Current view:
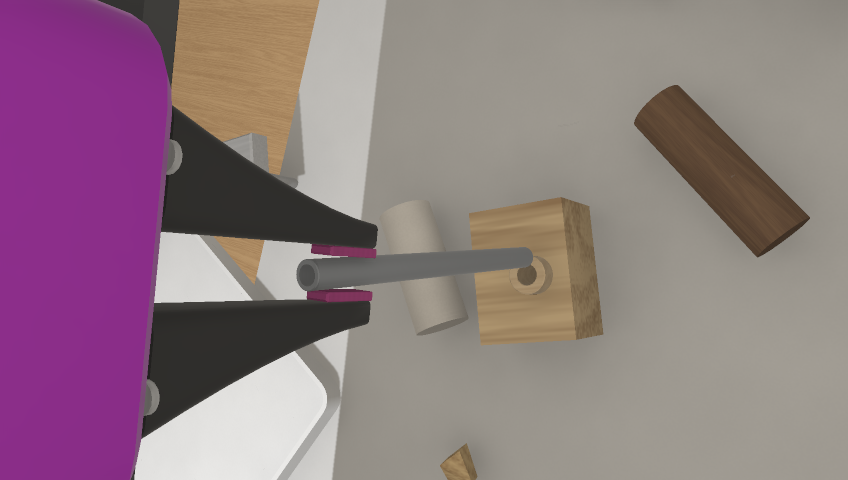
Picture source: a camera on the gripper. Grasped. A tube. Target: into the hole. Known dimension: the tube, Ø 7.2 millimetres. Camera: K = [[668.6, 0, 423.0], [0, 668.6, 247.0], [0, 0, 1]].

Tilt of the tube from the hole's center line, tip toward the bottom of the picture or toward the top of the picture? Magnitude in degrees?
up, 5 degrees
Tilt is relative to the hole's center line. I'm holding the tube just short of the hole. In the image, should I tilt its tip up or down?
Down
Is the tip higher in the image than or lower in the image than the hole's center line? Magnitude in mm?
higher, 6 mm
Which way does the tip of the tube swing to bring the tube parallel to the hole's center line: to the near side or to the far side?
far side
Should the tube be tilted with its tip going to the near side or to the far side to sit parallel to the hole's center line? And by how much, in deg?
far side, 3 degrees
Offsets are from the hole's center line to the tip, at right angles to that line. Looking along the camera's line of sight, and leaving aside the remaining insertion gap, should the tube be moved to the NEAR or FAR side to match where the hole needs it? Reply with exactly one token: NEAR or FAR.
FAR
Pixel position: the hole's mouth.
(526, 274)
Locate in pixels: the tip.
(523, 257)
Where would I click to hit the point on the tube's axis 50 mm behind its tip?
(444, 263)
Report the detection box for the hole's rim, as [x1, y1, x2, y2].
[516, 264, 536, 285]
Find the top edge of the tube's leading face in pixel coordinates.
(524, 247)
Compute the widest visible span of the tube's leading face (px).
21 px
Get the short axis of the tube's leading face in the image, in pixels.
18 px
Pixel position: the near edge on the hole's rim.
(536, 275)
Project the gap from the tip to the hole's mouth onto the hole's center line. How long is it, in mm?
5 mm
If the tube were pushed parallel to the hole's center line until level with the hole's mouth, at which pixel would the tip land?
(529, 257)
